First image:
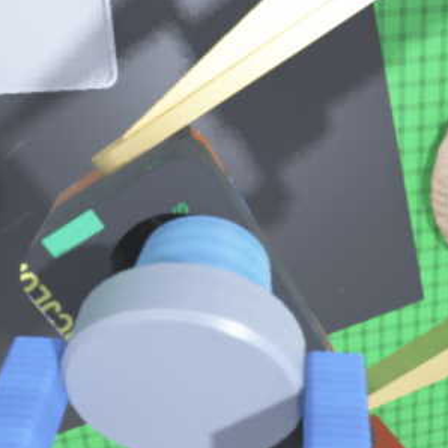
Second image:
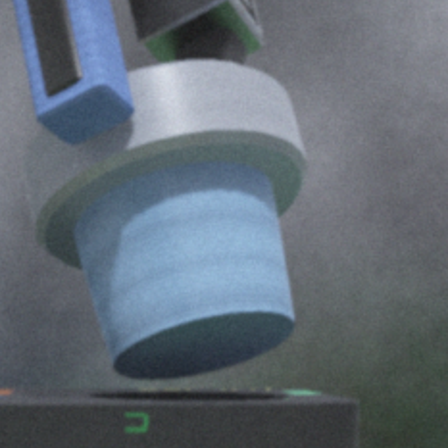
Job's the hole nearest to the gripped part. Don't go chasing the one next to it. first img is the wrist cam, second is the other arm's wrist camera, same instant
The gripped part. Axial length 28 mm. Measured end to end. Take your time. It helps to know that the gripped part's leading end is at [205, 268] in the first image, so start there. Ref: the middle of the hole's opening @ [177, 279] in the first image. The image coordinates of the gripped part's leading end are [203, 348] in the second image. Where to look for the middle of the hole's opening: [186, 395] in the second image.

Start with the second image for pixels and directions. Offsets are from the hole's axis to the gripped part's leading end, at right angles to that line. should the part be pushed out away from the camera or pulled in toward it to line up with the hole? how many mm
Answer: pushed out away from the camera, 6.2 mm
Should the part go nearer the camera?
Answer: No
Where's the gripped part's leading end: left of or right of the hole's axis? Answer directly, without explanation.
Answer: Right
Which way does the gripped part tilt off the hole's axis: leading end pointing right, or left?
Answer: Right
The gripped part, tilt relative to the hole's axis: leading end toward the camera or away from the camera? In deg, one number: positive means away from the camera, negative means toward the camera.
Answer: -18
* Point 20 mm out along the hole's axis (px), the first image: [179, 330]
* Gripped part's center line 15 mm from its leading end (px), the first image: [193, 333]
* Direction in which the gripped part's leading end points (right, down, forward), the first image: [0.09, -0.71, 0.70]
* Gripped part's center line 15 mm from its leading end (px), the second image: [176, 234]
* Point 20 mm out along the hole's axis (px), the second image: [188, 234]
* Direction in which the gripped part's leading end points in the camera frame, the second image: [0.18, 0.95, -0.25]
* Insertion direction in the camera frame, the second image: [0.00, 1.00, 0.07]
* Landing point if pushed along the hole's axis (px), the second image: [202, 398]
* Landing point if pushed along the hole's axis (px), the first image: [203, 256]
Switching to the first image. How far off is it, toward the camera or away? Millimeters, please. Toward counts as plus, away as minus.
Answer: +3.9 mm
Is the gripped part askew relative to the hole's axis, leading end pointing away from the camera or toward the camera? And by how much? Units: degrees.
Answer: Toward, 19°
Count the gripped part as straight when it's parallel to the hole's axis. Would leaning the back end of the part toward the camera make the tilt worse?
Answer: No
